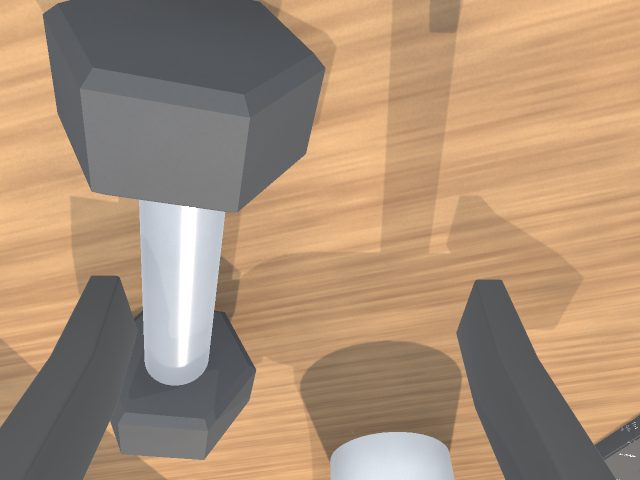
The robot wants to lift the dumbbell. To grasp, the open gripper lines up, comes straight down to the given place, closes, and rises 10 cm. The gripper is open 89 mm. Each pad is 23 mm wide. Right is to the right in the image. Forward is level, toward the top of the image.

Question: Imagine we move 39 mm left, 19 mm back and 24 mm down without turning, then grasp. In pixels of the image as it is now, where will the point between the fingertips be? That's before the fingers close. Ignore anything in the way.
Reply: (179, 286)

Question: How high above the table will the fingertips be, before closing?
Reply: 31 mm

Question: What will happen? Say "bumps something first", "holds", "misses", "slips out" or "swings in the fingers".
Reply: slips out

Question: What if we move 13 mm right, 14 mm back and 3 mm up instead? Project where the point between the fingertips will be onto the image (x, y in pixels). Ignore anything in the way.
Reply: (346, 348)

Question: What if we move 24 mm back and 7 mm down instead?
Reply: (301, 339)

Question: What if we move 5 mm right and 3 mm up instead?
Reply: (318, 316)

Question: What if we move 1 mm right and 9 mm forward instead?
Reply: (303, 285)

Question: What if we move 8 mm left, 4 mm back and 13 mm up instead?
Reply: (265, 358)

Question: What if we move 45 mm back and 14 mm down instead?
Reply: (303, 358)

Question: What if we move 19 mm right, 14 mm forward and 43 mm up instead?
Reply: (397, 438)
